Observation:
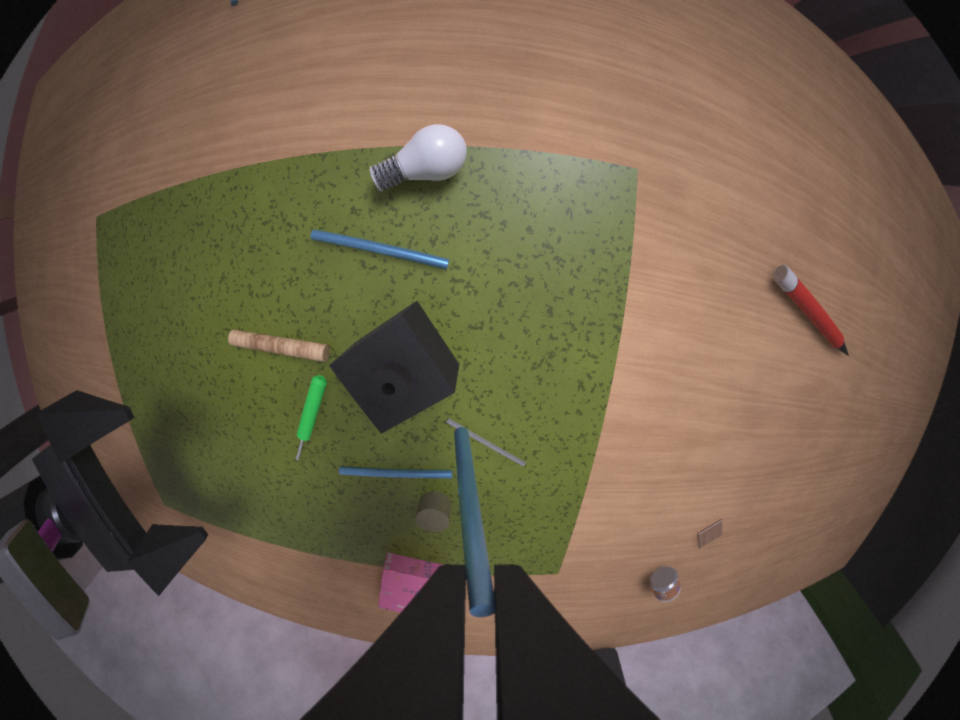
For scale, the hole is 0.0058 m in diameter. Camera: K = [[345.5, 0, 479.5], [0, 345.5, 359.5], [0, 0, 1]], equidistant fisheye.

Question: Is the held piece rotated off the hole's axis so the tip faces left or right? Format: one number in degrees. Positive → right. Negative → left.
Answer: -5
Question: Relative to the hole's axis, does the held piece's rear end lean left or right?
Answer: right
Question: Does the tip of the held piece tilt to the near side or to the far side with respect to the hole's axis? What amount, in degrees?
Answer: far side, 3°
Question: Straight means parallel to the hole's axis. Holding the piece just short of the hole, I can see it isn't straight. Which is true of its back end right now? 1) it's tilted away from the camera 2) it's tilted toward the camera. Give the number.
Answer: 2
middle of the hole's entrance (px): (388, 389)
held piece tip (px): (461, 433)
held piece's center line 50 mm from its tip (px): (473, 534)
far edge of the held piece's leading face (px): (458, 439)
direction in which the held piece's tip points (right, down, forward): [-0.10, -0.31, 0.94]
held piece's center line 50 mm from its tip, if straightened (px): (452, 536)
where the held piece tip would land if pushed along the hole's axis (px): (463, 411)
